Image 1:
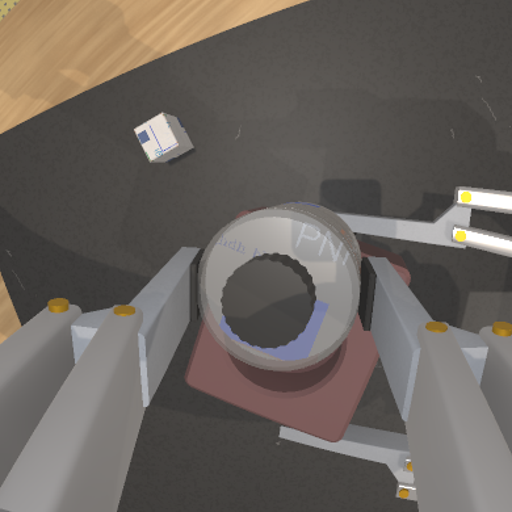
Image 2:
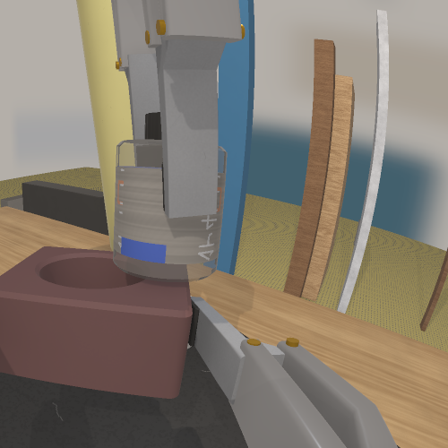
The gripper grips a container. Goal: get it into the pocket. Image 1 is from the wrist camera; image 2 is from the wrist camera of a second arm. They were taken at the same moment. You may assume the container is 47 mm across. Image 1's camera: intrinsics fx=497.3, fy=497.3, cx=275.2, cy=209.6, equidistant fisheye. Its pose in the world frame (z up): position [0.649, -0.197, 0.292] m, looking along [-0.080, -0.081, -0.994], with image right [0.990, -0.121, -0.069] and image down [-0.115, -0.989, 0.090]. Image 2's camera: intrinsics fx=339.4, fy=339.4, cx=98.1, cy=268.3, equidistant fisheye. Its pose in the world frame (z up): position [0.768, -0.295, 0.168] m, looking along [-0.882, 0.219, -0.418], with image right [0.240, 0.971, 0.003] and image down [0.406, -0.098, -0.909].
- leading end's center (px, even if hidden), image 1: (300, 263)
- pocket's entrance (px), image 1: (281, 339)
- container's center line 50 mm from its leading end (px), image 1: (276, 291)
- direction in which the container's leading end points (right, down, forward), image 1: [0.18, -0.06, 0.98]
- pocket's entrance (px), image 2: (92, 267)
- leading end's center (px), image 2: (164, 265)
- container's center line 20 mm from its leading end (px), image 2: (167, 222)
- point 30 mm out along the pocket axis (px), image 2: (94, 202)
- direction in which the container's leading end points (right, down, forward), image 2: [-0.02, 0.95, 0.31]
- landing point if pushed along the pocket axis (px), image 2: (164, 272)
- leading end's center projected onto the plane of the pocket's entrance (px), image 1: (301, 261)
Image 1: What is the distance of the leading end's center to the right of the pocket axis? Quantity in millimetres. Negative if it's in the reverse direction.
7.8
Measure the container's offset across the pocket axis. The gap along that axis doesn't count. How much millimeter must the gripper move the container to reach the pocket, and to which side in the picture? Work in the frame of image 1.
7.8 mm to the left
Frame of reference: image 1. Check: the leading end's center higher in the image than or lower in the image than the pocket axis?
higher
